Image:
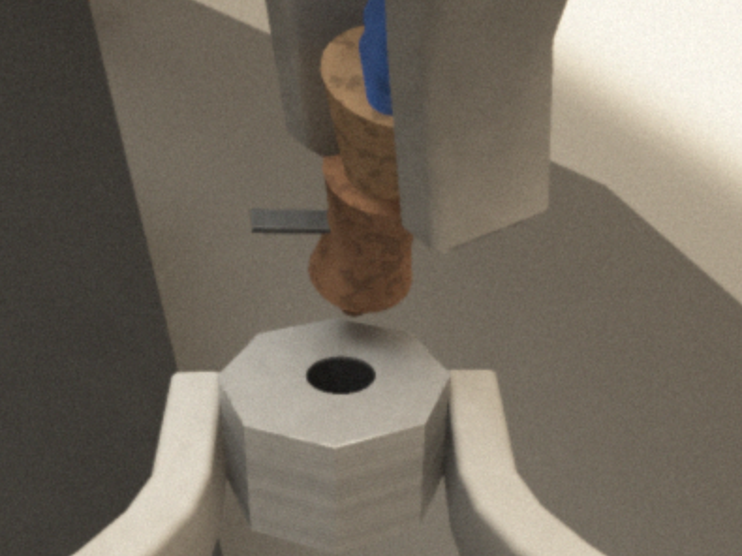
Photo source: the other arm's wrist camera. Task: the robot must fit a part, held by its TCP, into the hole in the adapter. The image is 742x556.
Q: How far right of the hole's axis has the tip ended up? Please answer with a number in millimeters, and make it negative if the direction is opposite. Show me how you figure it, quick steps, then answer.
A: Tip at [352, 306], hole at [340, 374]
Gap along the axis ≈ 2.1 mm
Pushed straight in, it lands at [352, 319]
Its miss has a component of 12.1 px right
Scale that way ≈ 7.47 px/mm
Offset = 12.1 / 7.47 = 1.6 mm
So: +1.6
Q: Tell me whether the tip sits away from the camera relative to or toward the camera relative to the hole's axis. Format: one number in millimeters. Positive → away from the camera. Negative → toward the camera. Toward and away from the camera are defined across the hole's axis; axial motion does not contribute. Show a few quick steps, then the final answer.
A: Tip at [352, 306], hole at [340, 374]
Gap along the axis ≈ 2.1 mm
Pushed straight in, it lands at [352, 319]
Its miss has a component of 54.7 px away from the camera
Scale that way ≈ 3.84 px/mm
Offset = 54.7 / 3.84 = 14.2 mm
So: +14.2
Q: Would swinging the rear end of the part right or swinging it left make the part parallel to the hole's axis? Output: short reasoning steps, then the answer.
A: Tip at [352, 306]
30 mm back along its center line: [387, 147]
If it were straight, that would be at [353, 92]
The difference has a component of 31.7 px right
At about 8.49 px/mm, that's 31.7 / 8.49 = 3.7 mm
Its rear end leans asin(3.7 / 30) = 7° that way, so its tip points left
So: left
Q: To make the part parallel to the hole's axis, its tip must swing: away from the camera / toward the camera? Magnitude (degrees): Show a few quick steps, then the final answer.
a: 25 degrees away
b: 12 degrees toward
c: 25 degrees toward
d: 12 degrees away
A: If it were straight, the part would be seen about 62° from end-on
It's seen about 37° from end-on
Its rear end leans 62 - 37 = 25° toward the camera, so its tip points away from the camera
So: c
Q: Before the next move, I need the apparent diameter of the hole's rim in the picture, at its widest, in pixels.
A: 65
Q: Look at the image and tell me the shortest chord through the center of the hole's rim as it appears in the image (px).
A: 36
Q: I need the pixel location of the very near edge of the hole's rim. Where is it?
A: [340, 393]
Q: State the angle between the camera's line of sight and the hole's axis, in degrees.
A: 57
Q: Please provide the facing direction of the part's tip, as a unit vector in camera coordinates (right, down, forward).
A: [-0.13, 0.60, 0.79]
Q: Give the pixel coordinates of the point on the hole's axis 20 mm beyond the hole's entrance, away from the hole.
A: [340, 228]
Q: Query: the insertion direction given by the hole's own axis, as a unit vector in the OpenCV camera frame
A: [0.00, 0.89, 0.46]
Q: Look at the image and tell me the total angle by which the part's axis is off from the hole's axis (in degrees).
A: 26
